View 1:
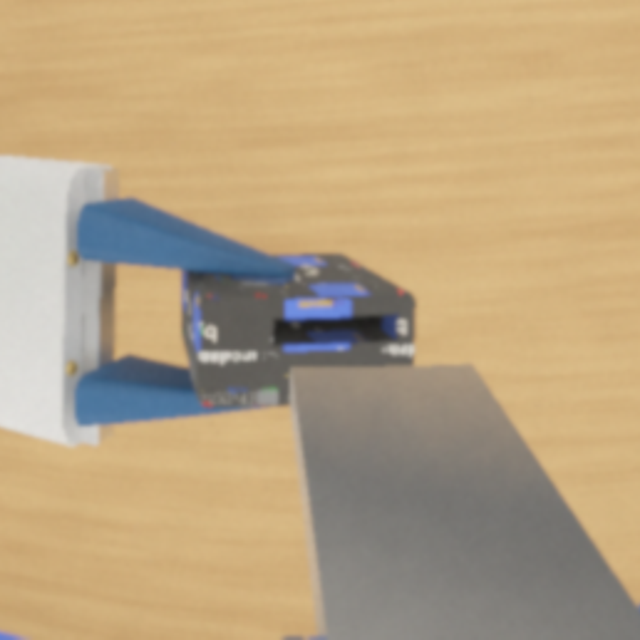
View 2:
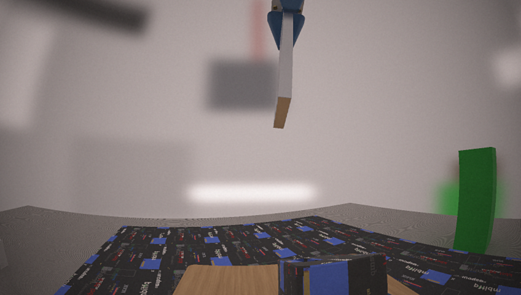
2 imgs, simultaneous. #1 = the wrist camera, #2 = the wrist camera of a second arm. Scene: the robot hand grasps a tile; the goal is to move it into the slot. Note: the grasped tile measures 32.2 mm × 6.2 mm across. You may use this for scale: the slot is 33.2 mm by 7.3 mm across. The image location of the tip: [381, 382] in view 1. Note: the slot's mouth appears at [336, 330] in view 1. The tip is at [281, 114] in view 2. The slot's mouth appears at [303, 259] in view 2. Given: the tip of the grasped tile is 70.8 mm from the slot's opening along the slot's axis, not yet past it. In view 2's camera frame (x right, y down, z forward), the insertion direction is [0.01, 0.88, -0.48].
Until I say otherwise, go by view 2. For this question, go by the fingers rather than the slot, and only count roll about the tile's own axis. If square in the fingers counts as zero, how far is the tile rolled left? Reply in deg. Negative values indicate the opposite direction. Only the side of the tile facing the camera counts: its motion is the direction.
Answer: 0
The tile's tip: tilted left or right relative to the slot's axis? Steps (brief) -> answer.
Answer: Tip at [281, 114]
50 mm back along its center line: [285, 50]
If it were straight, that would be at [275, 57]
The difference has a component of 10.4 px right
At about 1.5 px/mm, that's 10.4 / 1.5 = 6.9 mm
Its back end leans asin(6.9 / 50) = 8° that way, so its tip points left
Final answer: Left
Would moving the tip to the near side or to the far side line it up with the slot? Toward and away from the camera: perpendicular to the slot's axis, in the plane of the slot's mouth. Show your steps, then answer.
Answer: View 2: tip at [281, 114], slot at [303, 259]
View 1: tip at [381, 382], slot at [336, 330]
Let g be the gap along the axis, d the offset away from view 2's camera, and s the offset to the right in view 2
s ≈ -5.9 mm
In view 2 it looks 70.1 mm out along the axis: 1.0 g + 0.05 d = 70.1
In view 1 it looks 12.2 mm out along the axis: 0.34 g + 0.78 d + 0.52 s = 12.2
Solving: g = 70.7 mm, d = -11.2 mm
Final answer: Far side
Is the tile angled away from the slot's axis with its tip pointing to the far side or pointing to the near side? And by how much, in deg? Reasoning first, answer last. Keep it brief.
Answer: If it were straight, the tile would be seen about 127° from end-on
It's seen about 120° from end-on
Its back end leans 127 - 120 = 7° to the near side, so its tip points to the far side
Final answer: 7° to the far side
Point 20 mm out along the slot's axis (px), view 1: [357, 350]
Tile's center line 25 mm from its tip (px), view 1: [407, 447]
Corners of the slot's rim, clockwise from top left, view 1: [273, 319], [398, 314], [397, 340], [273, 346]
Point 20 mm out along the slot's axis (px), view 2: [301, 217]
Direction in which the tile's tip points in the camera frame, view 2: [-0.11, 0.93, -0.36]
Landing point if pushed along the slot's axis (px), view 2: [289, 261]
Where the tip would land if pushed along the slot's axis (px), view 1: [301, 302]
